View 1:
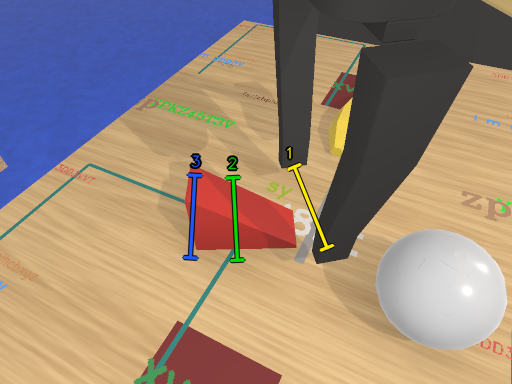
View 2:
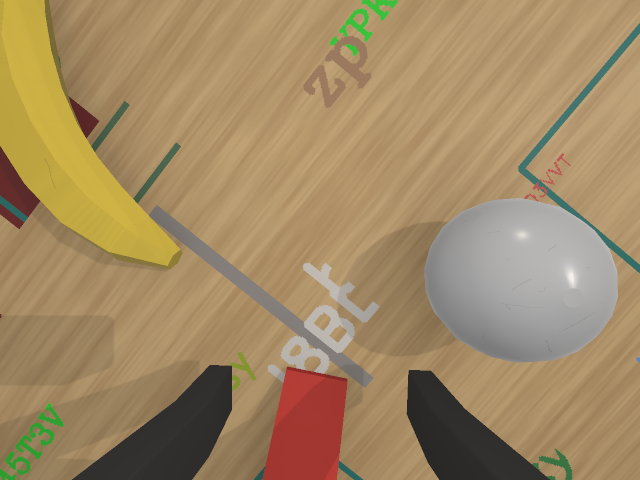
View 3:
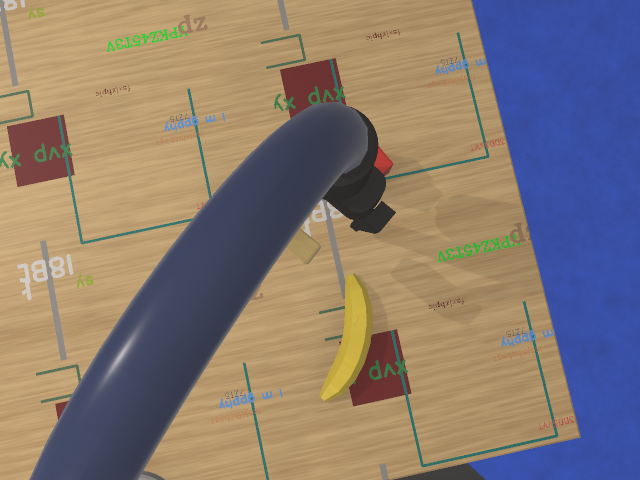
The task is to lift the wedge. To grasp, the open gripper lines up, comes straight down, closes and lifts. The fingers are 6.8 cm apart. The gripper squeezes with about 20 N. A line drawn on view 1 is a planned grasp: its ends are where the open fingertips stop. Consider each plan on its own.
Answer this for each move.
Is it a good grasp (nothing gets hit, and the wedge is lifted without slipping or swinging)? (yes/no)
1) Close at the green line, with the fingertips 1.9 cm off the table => yes
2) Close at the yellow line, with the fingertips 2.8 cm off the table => no
